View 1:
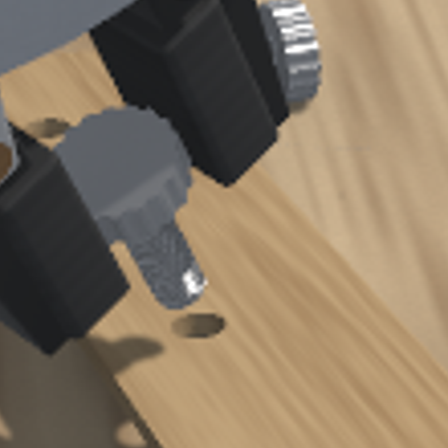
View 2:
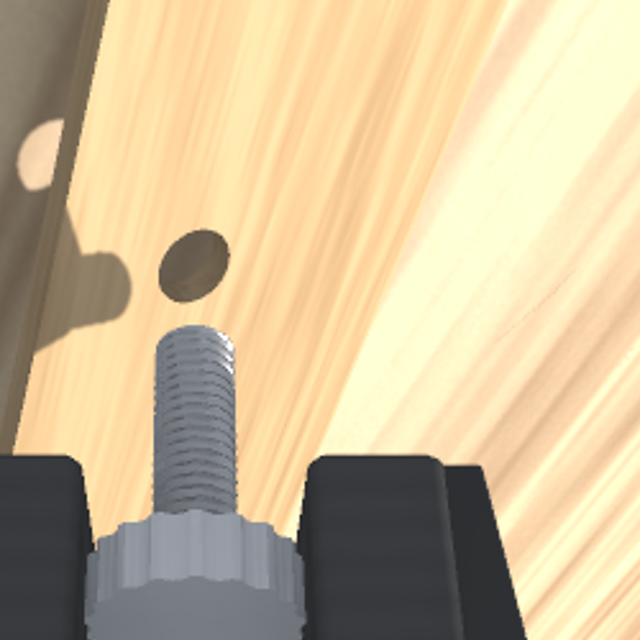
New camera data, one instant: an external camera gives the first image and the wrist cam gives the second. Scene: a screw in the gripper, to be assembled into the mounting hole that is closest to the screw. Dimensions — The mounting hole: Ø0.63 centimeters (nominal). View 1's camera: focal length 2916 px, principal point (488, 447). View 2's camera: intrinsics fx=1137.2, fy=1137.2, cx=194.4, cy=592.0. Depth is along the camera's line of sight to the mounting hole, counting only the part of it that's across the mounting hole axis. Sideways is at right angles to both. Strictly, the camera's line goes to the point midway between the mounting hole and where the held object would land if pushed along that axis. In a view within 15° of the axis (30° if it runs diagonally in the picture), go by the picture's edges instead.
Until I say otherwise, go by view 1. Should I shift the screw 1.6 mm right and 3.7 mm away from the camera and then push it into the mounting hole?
Not yet. Tilt the screw's back end 14 degrees right and 27 degrees away from the camera, pivoting on its leading end. Then make that move, and slide it straight in.
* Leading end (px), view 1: (180, 288)
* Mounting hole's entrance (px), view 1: (198, 325)
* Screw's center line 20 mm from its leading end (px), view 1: (122, 179)
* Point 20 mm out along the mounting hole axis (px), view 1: (184, 160)
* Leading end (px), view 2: (194, 349)
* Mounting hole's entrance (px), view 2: (194, 267)
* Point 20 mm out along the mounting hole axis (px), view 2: (332, 417)
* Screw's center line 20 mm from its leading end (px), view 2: (194, 586)
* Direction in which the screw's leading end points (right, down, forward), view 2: [0.00, -0.88, 0.47]
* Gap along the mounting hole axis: 6.7 mm
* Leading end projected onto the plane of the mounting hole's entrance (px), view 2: (155, 302)
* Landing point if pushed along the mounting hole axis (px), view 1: (185, 342)
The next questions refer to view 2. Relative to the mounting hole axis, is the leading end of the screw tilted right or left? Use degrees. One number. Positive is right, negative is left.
+30
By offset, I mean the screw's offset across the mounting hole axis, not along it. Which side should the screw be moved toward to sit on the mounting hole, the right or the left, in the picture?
right
